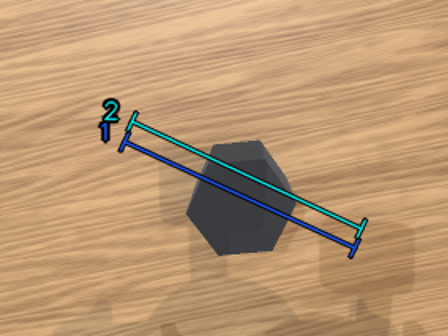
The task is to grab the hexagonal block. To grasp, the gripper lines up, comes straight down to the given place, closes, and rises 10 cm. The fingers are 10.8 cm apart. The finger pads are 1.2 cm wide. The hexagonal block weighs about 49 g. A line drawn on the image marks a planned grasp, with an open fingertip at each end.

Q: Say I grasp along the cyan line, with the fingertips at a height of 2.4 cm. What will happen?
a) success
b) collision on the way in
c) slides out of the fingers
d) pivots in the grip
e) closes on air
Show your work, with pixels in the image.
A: Open fingertips: (132, 121) and (361, 228)
Way in: clear.
The fingers overlap it by 2.0 cm from their tips.
Width at the pads: 3.7 cm
Once gripped, the pads press on it head-on.
Weight: about 49 g
Center of mass: (240, 194), 0.9 cm horizontally from the middle of where it's gripped
The pads can hold that.
Answer: a
